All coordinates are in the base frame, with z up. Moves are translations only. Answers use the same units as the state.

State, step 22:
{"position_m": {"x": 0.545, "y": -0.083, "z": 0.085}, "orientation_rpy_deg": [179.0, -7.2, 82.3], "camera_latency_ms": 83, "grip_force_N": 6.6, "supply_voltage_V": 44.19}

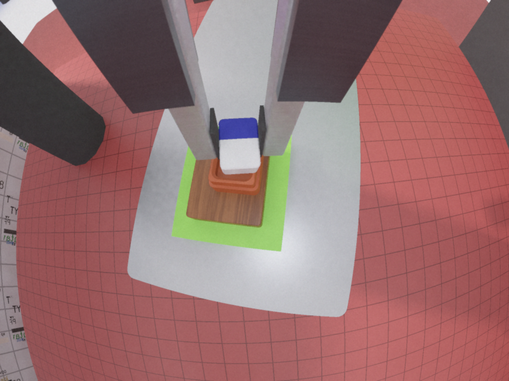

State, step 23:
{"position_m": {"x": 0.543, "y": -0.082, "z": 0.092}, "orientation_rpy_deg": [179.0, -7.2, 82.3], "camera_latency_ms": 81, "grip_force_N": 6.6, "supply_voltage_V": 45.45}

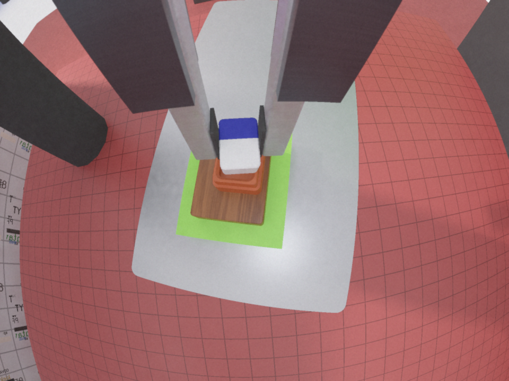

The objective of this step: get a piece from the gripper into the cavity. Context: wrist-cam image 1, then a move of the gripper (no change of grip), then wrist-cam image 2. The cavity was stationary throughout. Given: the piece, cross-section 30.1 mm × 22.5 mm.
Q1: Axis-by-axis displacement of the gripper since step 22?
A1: {"x": -0.002, "y": 0.001, "z": 0.007}

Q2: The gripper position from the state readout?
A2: {"x": 0.543, "y": -0.082, "z": 0.092}
